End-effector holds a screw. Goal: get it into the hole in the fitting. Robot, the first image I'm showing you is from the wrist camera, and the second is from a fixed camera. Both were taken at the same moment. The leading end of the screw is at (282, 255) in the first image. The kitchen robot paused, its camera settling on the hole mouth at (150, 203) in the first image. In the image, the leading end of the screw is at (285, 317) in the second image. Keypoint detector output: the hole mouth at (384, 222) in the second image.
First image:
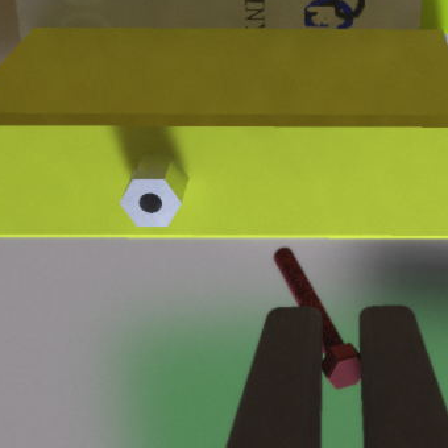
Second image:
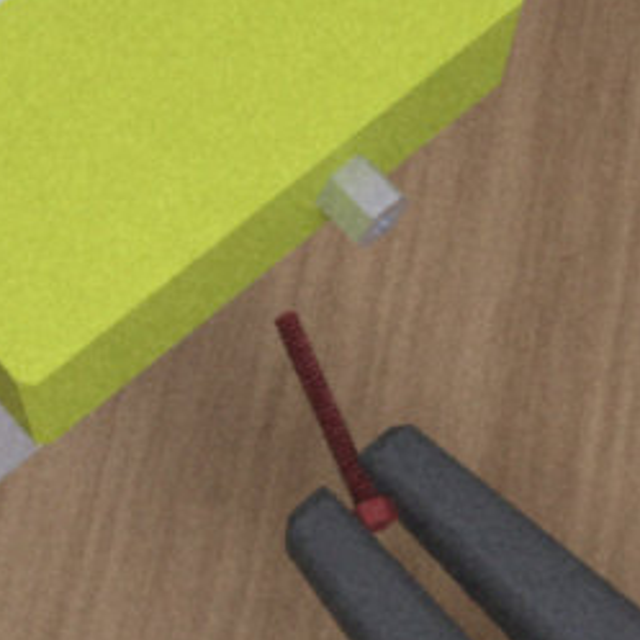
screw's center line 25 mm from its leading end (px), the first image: (342, 364)
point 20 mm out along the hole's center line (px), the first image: (120, 284)
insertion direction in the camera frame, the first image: [-0.01, -0.36, 0.93]
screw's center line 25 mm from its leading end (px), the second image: (371, 513)
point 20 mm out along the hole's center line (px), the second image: (500, 336)
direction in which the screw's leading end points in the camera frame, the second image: [-0.37, -0.85, 0.37]
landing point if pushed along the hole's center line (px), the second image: (265, 297)
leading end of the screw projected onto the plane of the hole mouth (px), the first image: (283, 242)
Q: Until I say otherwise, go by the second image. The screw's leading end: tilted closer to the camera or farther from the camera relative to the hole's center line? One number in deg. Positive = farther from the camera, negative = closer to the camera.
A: 7.2
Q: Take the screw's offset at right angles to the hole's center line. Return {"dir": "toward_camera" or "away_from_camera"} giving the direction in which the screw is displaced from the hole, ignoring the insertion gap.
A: {"dir": "toward_camera"}
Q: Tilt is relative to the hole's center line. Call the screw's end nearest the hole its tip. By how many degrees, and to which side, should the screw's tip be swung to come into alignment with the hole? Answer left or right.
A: 18.7 degrees, left
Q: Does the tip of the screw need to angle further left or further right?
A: Further left
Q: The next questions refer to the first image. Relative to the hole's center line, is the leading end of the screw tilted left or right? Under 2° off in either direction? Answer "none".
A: left
